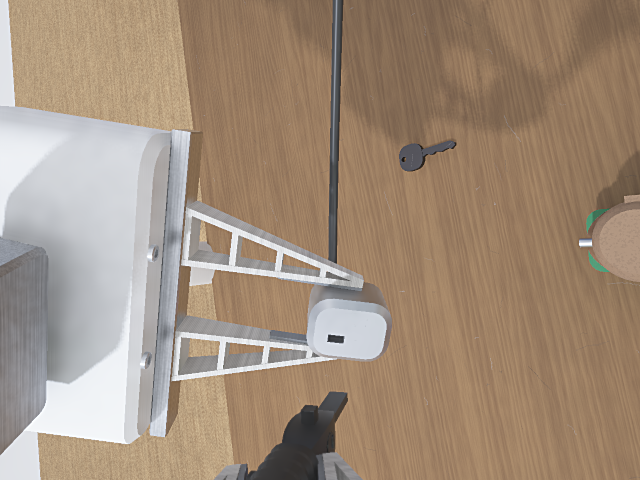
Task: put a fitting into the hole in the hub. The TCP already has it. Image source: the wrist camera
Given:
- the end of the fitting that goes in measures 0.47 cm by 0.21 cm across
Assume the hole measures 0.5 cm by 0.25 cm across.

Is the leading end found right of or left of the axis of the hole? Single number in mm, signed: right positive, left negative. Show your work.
Leading end at (339, 395), hole at (335, 339)
Gap along the axis ≈ 21.6 mm
Pushed straight in, it lands at (335, 351)
Its miss has a component of 1.4 px left
Scale that way ≈ 3.3 px/mm
Offset = 1.4 / 3.3 = 0.4 mm
So: -0.4

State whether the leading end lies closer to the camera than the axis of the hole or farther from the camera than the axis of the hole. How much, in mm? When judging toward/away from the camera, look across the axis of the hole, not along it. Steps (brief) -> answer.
Leading end at (339, 395), hole at (335, 339)
Gap along the axis ≈ 21.6 mm
Pushed straight in, it lands at (335, 351)
Its miss has a component of 12.4 px farther from the camera
Scale that way ≈ 2.98 px/mm
Offset = 12.4 / 2.98 = 4.2 mm
So: farther, 4.2 mm

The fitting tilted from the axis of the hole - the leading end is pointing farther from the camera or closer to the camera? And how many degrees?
farther, 14°

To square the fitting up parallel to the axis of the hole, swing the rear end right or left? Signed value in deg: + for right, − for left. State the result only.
+17

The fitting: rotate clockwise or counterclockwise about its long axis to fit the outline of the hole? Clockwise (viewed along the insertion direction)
clockwise

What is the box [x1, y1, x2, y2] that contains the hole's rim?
[327, 334, 344, 343]

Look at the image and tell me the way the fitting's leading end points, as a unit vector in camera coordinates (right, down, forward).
[0.29, -0.02, 0.96]

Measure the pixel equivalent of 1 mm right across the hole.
3.3
